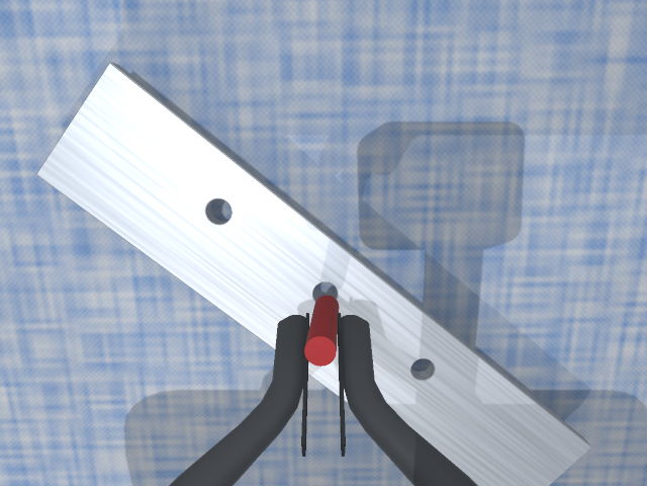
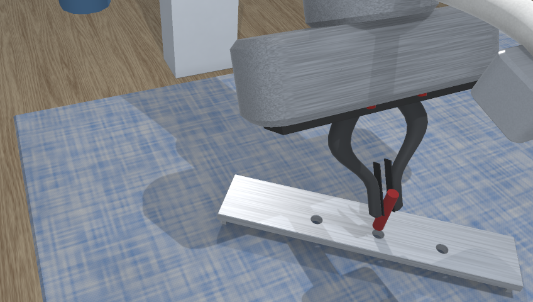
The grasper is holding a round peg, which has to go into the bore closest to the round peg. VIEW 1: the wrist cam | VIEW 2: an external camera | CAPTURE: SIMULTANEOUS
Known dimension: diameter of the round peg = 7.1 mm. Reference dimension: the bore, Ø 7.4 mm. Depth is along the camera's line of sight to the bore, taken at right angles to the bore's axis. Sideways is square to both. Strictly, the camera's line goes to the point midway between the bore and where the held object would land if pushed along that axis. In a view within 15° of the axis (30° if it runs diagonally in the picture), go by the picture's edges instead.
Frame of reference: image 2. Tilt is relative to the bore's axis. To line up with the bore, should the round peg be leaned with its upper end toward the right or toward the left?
Its upper end should be leaned toward the left.

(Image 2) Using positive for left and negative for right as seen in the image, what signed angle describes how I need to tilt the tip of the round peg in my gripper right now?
-4°

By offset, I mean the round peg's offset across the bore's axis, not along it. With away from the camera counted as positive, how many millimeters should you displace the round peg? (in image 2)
-0.9 mm

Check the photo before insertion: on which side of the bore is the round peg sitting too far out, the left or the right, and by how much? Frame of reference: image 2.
The left, 1.7 mm
